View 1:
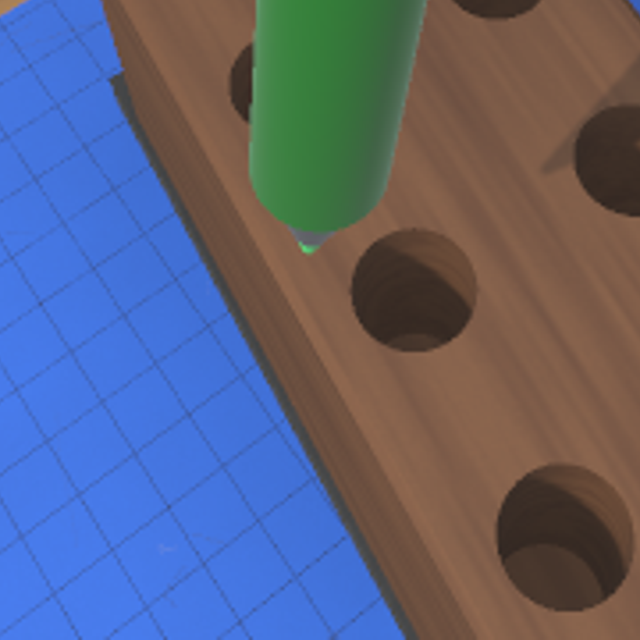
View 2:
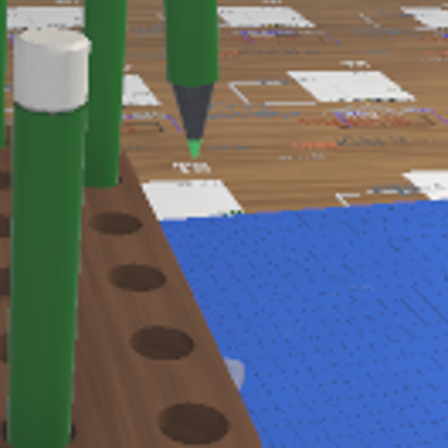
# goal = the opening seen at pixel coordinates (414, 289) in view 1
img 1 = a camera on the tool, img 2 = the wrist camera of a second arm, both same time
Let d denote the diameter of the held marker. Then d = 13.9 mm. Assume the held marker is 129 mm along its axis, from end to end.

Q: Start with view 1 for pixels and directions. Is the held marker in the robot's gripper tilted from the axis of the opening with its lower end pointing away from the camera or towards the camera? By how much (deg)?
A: away, 1 degree
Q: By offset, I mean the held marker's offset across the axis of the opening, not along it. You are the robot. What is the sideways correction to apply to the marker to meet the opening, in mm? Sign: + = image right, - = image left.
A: +12.0 mm
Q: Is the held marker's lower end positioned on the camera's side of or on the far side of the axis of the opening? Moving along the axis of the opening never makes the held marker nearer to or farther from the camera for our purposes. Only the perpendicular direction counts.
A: camera's side
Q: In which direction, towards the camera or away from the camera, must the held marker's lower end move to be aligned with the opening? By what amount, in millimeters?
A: away, 7.1 mm
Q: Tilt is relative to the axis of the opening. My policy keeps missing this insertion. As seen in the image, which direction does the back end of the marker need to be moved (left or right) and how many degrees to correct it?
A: Left, 6 degrees
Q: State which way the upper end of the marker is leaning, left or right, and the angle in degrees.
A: Right, 6 degrees
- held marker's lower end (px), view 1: [308, 247]
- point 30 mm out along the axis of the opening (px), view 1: [412, 193]
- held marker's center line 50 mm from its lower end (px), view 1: [337, 25]
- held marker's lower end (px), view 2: [194, 157]
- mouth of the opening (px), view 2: [136, 277]
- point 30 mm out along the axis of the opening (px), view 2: [143, 177]
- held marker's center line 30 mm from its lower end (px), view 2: [192, 47]
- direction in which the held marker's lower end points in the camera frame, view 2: [0.08, 0.93, 0.37]
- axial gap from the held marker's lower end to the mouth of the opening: 34.8 mm
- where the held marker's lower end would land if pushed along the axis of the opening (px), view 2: [184, 273]
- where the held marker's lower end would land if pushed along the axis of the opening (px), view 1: [324, 353]
